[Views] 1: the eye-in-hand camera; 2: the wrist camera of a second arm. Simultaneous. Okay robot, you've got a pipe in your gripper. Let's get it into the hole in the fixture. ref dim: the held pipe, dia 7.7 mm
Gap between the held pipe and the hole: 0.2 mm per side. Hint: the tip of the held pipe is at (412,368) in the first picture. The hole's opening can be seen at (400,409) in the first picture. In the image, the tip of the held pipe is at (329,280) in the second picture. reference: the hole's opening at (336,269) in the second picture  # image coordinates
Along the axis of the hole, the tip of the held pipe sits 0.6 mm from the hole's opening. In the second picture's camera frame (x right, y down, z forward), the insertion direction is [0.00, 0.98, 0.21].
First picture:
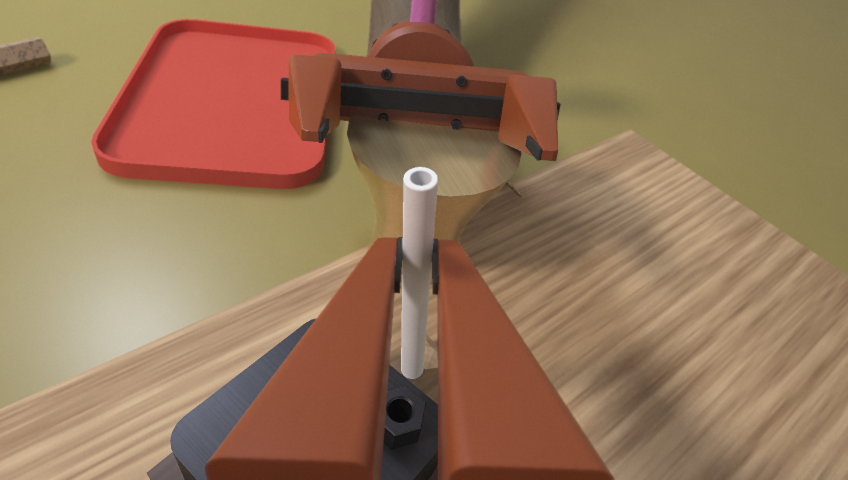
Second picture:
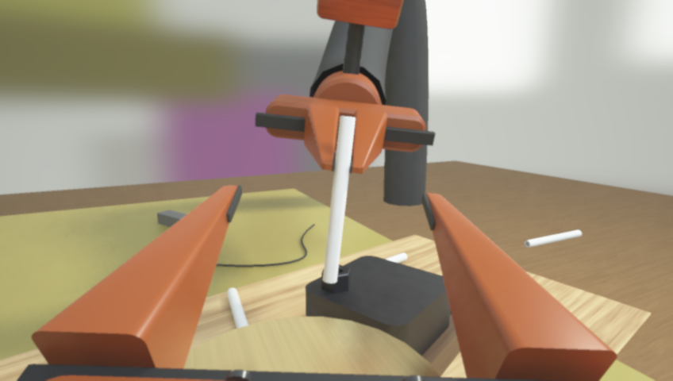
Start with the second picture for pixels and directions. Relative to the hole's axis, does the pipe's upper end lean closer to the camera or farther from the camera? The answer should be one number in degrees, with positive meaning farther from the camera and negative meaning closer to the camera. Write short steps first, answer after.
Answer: If it were straight, the pipe would be seen about 64° from end-on
It's seen about 67° from end-on
Its upper end leans 67 - 64 = 3° farther from the camera, so its bottom points closer to the camera
Answer: +3

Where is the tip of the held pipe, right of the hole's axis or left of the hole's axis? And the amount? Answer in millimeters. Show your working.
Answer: Bottom at (329,280), hole at (336,269)
Gap along the axis ≈ 0.6 mm
Pushed straight in, it lands at (329,281)
Its miss has a component of 6.4 px left
Scale that way ≈ 1.76 px/mm
Offset = 6.4 / 1.76 = 3.6 mm
Answer: 3.6 mm left

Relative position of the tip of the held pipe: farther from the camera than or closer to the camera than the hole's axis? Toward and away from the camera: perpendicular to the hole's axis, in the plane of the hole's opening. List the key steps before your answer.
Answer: The second picture: bottom at (329,280), hole at (336,269)
The first picture: bottom at (412,368), hole at (400,409)
Let g be the gap along the axis, d the offset away from the second picture's camera, and s the offset to the right in the second picture
s ≈ -3.6 mm
In the second picture it looks -5.6 mm out along the axis: 0.91 g + 0.41 d = -5.6
In the first picture it looks 13.9 mm out along the axis: 0.46 g - 0.87 d - 0.17 s = 13.9
Solving: g = 0.6 mm, d = -15.0 mm
Answer: closer

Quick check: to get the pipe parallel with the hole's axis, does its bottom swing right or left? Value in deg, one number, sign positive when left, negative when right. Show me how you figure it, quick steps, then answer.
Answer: Bottom at (329,280)
50 mm back along its center line: (339,190)
If it were straight, that would be at (329,191)
The difference has a component of 10.1 px right
At about 1.91 px/mm, that's 10.1 / 1.91 = 5.3 mm
Its upper end leans asin(5.3 / 50) = 6° that way, so its bottom points left
Answer: -6
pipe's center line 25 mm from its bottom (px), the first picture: (414,329)
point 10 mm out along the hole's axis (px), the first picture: (404,394)
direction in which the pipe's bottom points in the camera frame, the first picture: [-0.04, 0.66, 0.75]
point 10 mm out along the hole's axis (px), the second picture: (336,253)
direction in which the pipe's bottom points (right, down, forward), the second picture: [-0.11, 0.98, 0.16]
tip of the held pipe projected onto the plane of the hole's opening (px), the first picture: (412,369)
